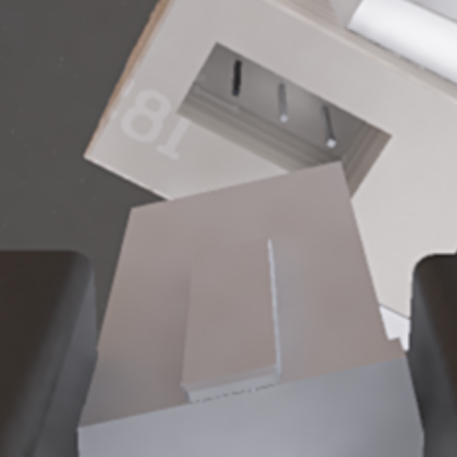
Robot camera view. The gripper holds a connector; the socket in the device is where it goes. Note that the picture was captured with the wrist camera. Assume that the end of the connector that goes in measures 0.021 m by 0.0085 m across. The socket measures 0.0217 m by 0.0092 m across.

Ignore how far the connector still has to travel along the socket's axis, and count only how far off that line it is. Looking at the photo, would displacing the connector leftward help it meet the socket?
No

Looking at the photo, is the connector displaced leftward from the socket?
Yes

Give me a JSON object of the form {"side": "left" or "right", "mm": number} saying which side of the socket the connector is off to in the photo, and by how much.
{"side": "left", "mm": 4}

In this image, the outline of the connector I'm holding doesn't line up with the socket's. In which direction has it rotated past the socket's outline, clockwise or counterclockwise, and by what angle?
Counterclockwise, 43°.

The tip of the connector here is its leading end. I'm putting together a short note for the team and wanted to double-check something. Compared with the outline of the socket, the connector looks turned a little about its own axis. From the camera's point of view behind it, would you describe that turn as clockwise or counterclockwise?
Counterclockwise

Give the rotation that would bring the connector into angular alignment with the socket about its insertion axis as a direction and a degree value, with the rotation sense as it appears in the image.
clockwise 43 deg

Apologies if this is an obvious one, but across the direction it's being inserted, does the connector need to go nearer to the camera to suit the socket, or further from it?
nearer

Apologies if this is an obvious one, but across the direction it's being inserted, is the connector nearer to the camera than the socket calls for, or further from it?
further
